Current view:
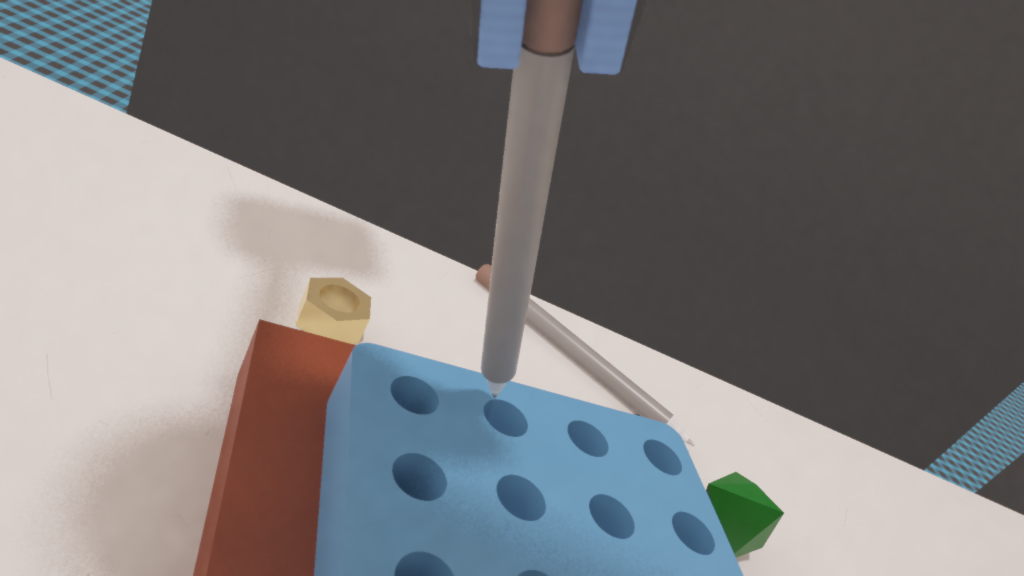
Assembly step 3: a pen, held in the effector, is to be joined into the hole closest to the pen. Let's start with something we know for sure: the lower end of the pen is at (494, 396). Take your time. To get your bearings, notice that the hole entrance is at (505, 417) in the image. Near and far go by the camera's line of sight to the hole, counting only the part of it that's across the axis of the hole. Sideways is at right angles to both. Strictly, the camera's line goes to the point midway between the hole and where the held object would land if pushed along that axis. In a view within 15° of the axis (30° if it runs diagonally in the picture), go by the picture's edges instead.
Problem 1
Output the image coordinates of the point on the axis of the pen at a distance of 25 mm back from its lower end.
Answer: (501, 350)
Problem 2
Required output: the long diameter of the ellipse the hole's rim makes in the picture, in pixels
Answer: 50
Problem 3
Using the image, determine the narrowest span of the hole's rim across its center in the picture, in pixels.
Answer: 30
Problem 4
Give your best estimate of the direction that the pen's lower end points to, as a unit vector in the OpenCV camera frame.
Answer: [-0.09, 0.64, 0.77]
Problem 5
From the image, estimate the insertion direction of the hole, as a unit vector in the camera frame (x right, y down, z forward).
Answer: [-0.45, 0.76, 0.47]
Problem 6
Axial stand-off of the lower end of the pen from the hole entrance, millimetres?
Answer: 2.5 mm
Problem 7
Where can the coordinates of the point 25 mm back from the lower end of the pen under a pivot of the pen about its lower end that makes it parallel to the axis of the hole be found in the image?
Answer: (532, 337)
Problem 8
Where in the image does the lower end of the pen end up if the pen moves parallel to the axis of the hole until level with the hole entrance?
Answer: (490, 402)
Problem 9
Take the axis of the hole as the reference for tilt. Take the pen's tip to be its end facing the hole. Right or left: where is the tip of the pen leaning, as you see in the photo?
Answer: right
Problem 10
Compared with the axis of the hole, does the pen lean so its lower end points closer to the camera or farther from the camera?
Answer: farther
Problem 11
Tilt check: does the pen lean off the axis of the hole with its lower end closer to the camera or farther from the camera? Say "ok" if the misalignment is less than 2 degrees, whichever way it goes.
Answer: farther
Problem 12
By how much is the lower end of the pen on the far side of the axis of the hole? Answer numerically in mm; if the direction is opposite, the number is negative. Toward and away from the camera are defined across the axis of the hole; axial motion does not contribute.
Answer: 2.2
